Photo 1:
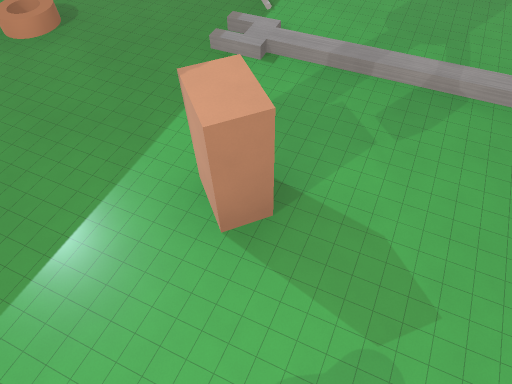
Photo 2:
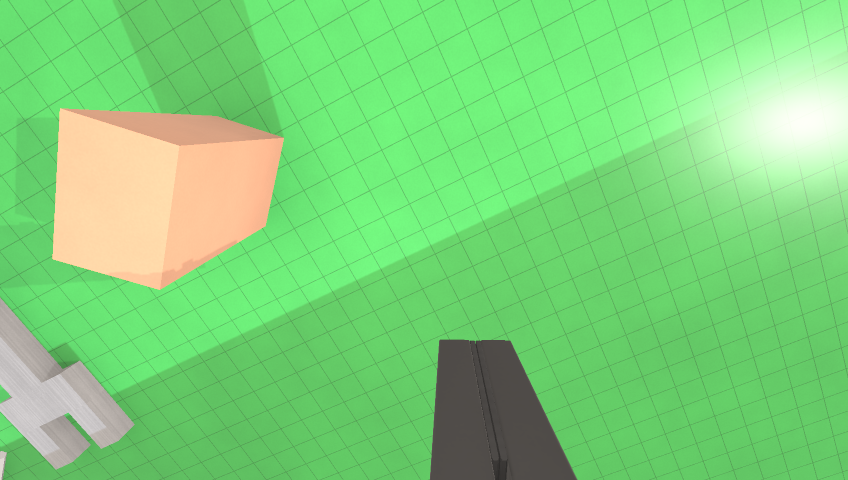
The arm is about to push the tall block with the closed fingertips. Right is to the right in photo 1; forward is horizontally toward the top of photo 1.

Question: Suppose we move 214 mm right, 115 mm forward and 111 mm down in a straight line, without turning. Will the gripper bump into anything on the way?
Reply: Yes
